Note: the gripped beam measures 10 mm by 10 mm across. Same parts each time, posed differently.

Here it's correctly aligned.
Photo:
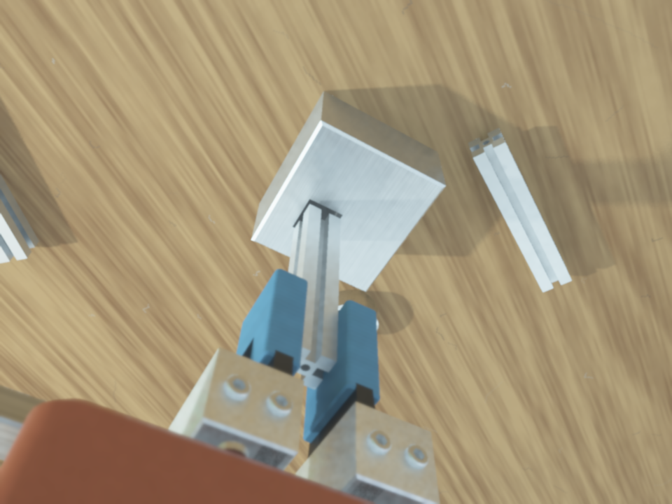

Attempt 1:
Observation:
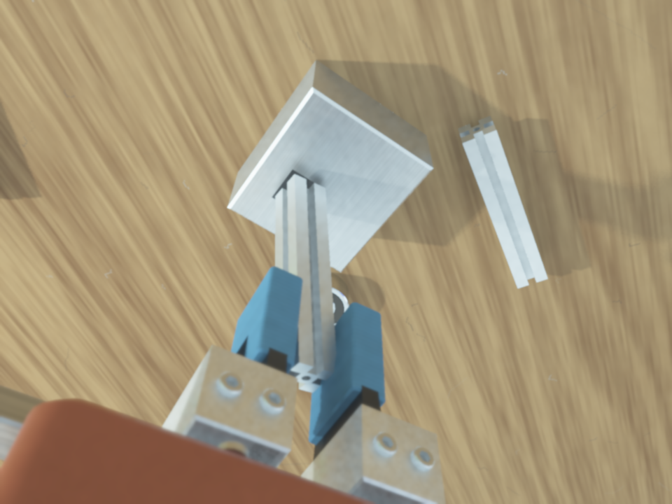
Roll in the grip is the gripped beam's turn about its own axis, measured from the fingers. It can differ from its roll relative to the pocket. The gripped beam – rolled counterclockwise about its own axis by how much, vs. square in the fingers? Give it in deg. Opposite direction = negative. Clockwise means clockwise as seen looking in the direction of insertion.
-7

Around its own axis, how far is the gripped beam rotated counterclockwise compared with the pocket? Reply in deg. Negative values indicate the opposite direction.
0

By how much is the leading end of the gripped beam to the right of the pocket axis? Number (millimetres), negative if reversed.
0.5

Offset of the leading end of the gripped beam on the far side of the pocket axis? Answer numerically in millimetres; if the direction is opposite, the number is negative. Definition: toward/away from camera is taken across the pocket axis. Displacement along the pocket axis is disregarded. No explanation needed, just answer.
-1.7

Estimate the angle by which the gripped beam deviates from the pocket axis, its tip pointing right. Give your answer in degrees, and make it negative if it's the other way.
-7
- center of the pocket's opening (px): [298, 193]

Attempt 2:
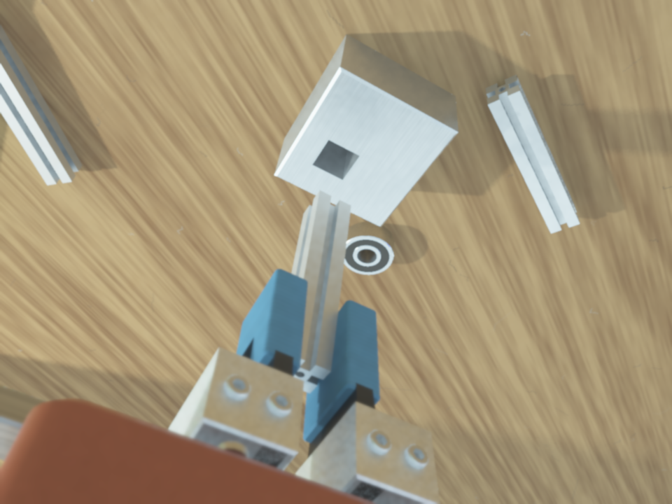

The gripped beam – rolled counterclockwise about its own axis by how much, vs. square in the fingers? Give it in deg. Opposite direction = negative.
0

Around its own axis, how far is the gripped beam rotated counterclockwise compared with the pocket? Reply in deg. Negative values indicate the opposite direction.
0

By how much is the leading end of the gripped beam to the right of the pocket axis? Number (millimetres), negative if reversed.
-0.1

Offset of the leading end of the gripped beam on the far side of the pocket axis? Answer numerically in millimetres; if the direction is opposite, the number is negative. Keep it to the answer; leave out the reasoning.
0.2

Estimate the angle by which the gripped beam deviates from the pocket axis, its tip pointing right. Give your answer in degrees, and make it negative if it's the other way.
0
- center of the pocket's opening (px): [335, 160]

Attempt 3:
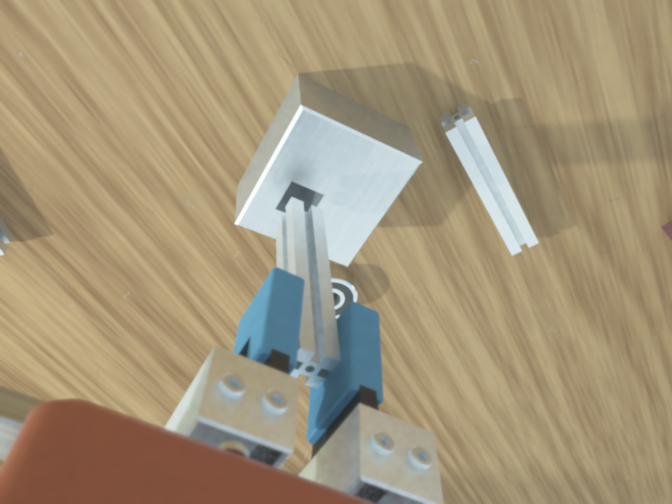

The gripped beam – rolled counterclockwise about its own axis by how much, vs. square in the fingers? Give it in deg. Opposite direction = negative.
0

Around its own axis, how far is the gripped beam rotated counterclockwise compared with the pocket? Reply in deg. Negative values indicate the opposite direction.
0

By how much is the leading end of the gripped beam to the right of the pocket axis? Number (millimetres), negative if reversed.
-0.4

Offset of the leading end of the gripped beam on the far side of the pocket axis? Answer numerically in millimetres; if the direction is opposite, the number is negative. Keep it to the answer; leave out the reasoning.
-1.5

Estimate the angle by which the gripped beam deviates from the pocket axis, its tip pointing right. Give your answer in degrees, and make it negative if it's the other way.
0
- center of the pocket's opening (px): [299, 202]

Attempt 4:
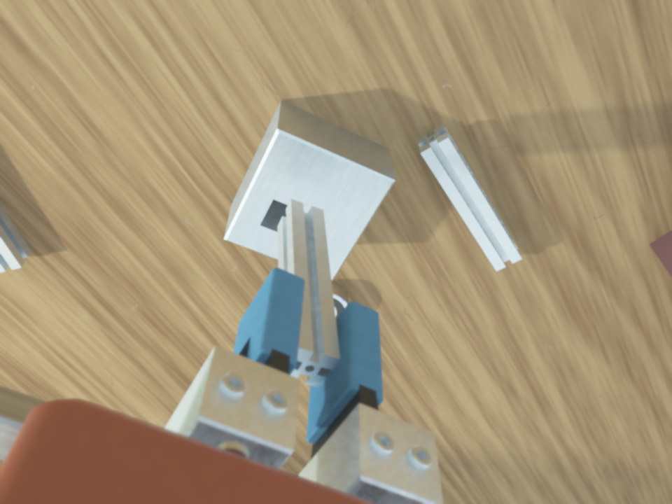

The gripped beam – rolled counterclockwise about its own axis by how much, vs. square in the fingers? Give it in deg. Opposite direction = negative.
4

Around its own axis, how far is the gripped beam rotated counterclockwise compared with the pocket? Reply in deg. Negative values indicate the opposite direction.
2

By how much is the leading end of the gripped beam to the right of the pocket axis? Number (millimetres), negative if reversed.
5.4

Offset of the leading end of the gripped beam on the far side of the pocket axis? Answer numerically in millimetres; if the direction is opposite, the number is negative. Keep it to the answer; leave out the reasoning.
-13.0

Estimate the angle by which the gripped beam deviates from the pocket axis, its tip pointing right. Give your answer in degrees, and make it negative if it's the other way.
-4
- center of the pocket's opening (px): [282, 218]

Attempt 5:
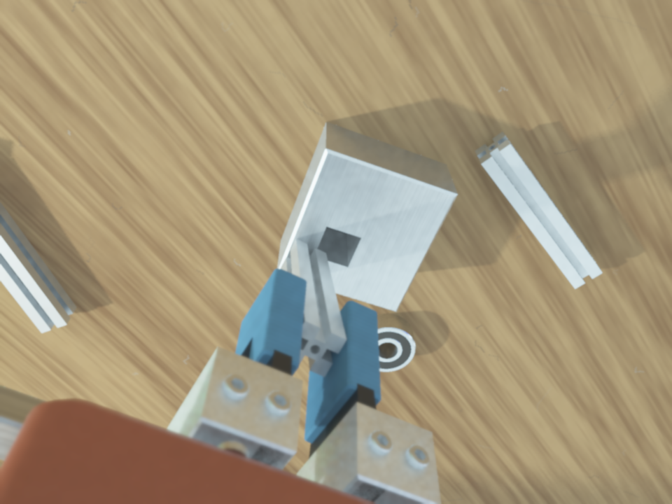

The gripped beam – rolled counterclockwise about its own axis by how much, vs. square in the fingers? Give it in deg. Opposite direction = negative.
0

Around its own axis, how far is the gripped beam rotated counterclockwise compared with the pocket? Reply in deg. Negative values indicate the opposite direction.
-9

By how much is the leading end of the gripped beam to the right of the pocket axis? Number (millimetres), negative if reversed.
-10.0

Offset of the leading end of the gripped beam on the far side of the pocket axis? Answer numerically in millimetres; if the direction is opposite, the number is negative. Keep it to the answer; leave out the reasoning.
3.9

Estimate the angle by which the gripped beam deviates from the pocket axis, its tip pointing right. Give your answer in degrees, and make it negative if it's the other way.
-4
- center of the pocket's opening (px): [337, 247]

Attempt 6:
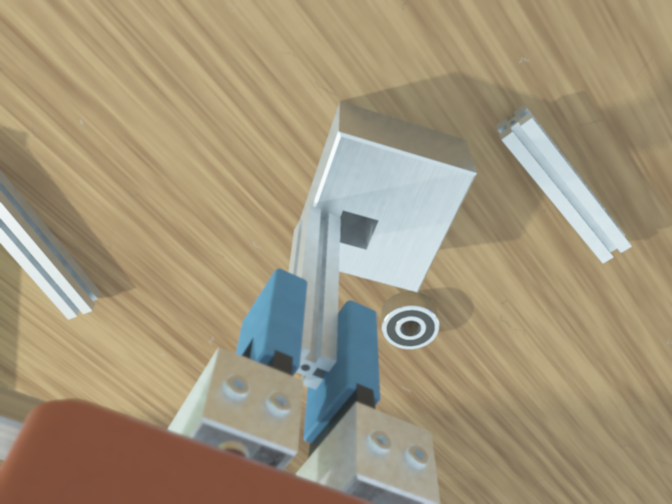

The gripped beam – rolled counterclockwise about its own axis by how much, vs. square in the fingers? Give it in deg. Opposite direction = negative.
1

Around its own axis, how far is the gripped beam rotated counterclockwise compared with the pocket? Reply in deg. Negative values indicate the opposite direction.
-10

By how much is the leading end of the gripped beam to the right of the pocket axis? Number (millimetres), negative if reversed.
-11.0

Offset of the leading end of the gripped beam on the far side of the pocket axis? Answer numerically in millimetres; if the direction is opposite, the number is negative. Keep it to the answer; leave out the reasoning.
-1.7

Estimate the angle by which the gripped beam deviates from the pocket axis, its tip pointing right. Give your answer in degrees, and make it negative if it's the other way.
0
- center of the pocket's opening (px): [354, 230]
